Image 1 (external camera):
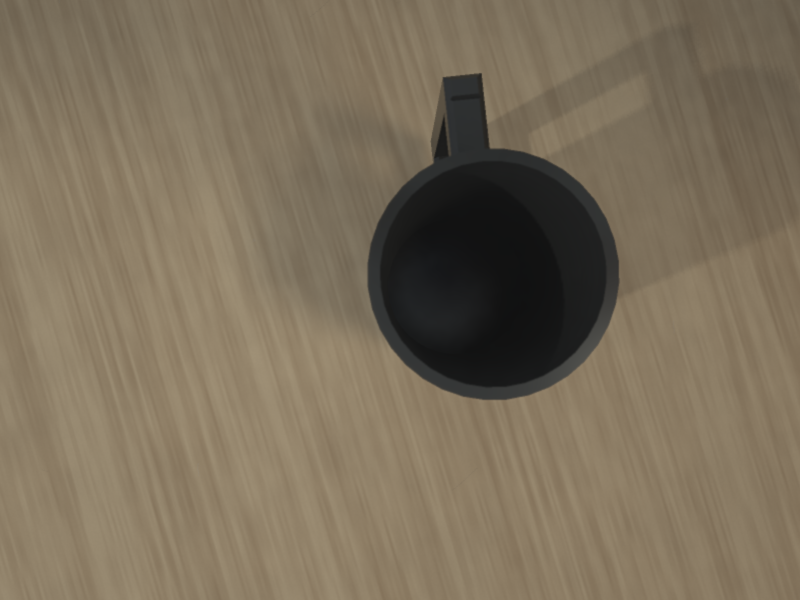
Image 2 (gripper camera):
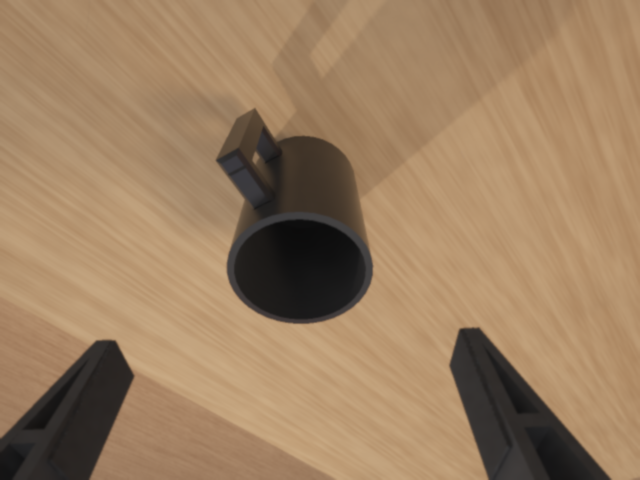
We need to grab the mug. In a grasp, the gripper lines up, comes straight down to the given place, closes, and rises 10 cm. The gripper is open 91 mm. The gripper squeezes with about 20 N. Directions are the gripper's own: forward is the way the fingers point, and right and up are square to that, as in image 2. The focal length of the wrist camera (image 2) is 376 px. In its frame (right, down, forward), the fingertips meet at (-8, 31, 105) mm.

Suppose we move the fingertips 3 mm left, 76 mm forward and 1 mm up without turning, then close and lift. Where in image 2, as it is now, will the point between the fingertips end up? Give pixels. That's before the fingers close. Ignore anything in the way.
(291, 210)

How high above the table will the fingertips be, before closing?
83 mm

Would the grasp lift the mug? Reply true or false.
false
